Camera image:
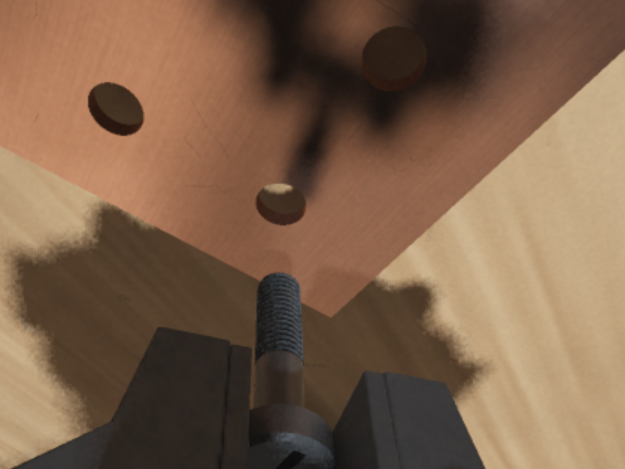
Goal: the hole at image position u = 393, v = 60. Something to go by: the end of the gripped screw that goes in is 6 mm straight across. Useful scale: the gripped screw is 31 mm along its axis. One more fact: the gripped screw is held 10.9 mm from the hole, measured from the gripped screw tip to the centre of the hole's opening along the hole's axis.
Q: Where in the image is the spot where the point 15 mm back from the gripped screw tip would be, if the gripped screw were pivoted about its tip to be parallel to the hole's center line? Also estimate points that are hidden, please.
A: (262, 376)
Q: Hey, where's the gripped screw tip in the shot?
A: (278, 288)
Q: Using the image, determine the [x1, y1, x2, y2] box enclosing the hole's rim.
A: [360, 26, 426, 91]
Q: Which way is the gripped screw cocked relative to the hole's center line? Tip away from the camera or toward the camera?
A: away
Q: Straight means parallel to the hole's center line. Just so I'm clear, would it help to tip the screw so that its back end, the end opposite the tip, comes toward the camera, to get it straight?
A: No
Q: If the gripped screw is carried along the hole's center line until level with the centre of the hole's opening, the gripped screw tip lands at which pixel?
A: (288, 236)
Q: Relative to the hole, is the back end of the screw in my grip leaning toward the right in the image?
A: Yes
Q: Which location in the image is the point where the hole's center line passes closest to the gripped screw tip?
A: (391, 113)
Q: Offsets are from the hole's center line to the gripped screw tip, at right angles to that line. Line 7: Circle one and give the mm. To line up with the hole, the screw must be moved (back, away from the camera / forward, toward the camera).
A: Forward, toward the camera, 27 mm
